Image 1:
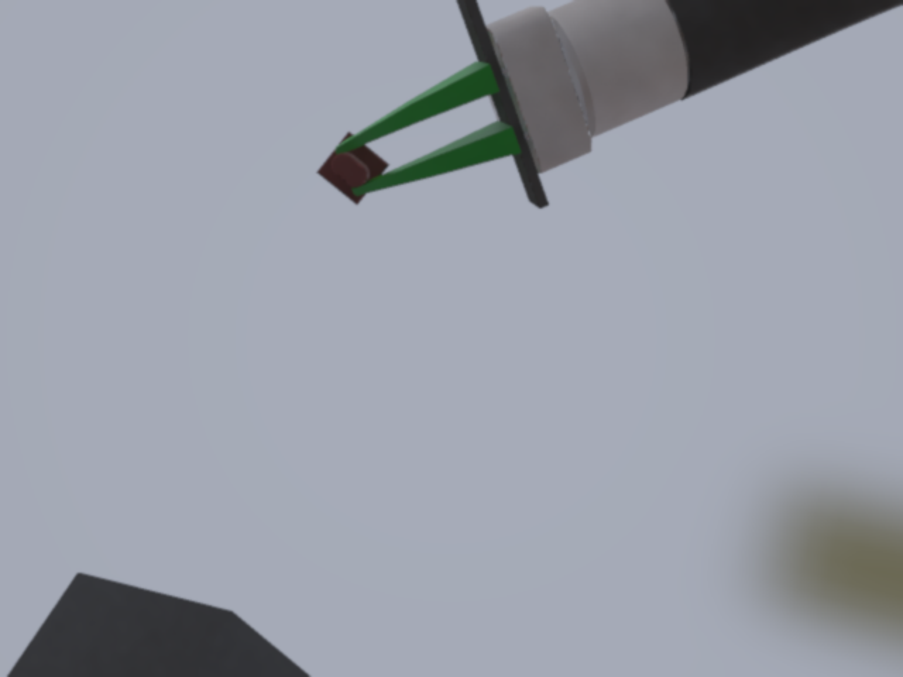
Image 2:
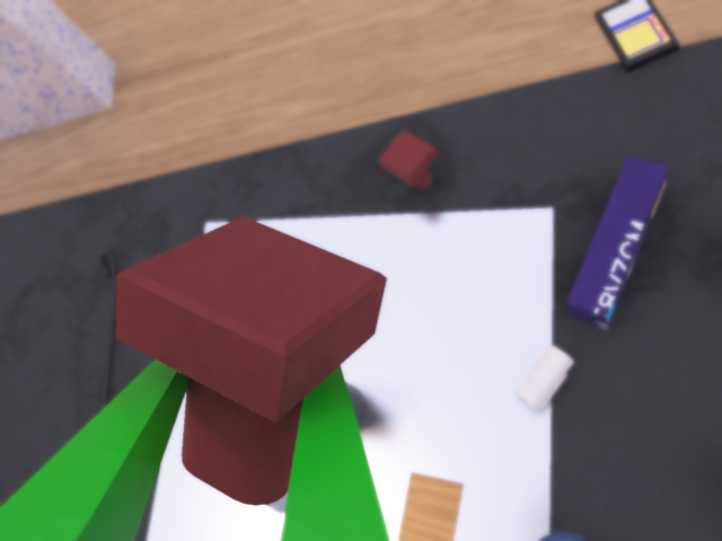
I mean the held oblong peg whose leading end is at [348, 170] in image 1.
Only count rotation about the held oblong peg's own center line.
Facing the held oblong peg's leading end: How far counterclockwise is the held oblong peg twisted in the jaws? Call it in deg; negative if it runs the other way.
29
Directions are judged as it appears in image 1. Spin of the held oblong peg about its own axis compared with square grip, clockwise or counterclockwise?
Counterclockwise
